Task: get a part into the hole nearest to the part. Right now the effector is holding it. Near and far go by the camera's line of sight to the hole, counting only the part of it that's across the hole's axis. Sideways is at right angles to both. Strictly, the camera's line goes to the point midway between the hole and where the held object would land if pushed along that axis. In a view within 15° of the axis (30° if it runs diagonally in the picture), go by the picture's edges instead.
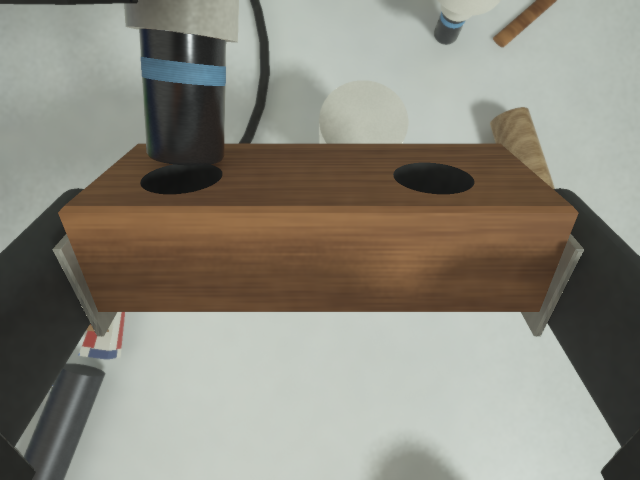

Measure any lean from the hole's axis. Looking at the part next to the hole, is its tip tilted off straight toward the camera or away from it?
Its tip is tilted off toward the camera.
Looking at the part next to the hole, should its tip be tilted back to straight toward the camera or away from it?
Its tip should be tilted back away from the camera.
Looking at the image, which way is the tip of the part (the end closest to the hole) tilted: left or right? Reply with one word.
left
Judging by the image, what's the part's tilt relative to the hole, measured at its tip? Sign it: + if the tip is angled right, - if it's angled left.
-9°
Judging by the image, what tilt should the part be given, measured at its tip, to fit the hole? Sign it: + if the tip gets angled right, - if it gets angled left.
9°
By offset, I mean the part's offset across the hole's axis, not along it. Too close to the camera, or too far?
Too far.
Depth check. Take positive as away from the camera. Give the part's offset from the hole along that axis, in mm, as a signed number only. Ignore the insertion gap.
+5.2
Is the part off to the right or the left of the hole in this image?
The right
